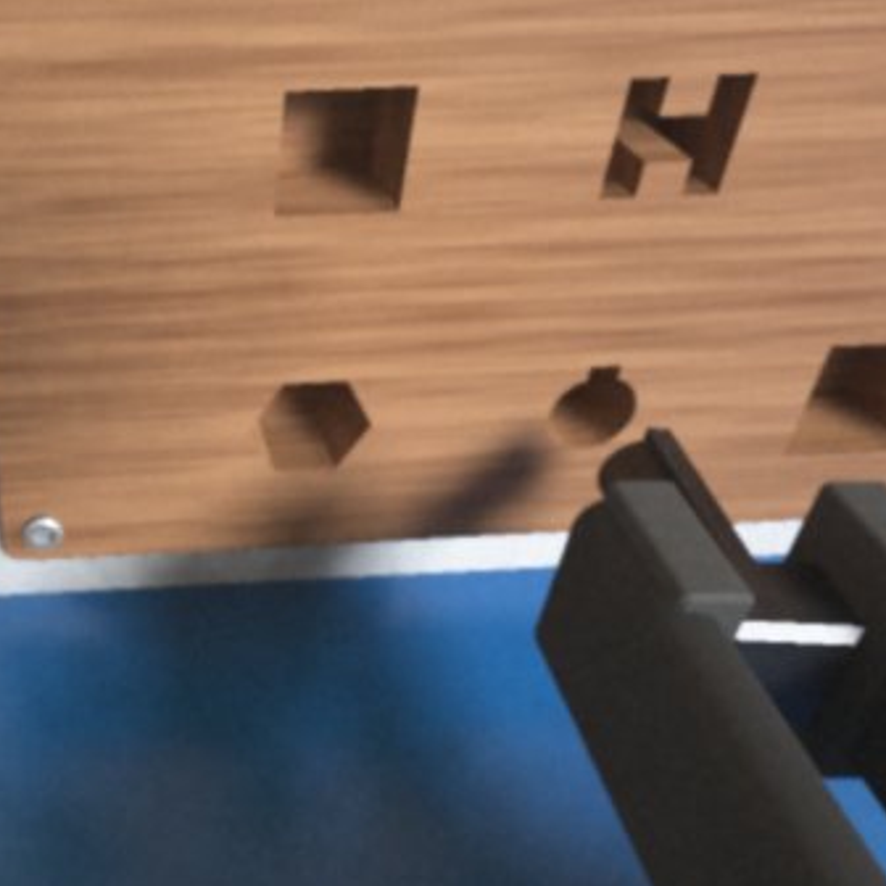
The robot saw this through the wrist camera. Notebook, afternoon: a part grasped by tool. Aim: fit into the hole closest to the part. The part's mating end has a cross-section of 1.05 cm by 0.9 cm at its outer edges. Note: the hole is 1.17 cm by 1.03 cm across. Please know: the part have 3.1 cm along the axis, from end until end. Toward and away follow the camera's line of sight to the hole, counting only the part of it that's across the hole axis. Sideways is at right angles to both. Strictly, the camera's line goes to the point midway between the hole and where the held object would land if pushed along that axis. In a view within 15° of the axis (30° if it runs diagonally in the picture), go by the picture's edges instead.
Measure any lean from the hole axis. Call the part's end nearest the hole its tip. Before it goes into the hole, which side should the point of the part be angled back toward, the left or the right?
It should be angled back toward the left.

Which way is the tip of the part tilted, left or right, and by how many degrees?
Right, 5 degrees

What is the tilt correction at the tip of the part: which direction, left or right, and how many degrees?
Left, 5°

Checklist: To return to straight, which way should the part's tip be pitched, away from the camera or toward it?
The tip should be pitched 4° toward the camera.

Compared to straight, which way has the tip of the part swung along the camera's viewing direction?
Away from the camera
